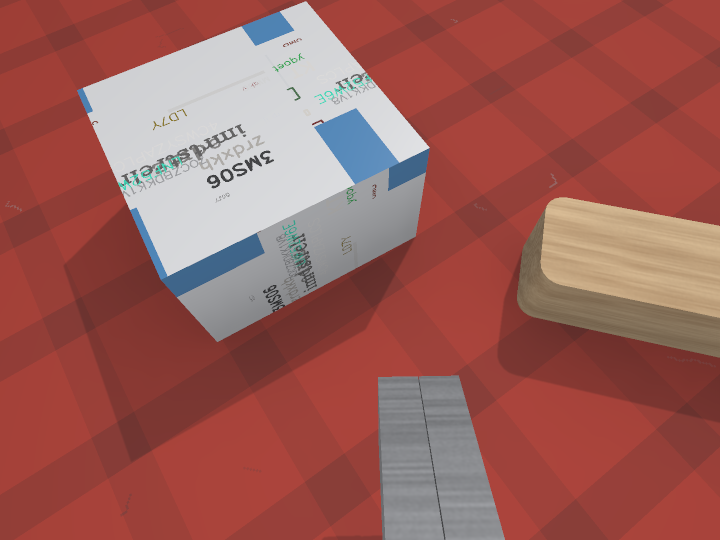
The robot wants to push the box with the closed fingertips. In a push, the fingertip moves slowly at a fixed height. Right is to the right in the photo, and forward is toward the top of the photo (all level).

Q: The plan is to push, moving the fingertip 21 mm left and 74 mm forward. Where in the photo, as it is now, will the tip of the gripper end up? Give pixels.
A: (326, 137)

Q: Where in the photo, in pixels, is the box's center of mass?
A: (262, 170)

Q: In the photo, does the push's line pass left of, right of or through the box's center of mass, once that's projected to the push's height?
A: Right of it

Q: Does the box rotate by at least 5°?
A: Yes
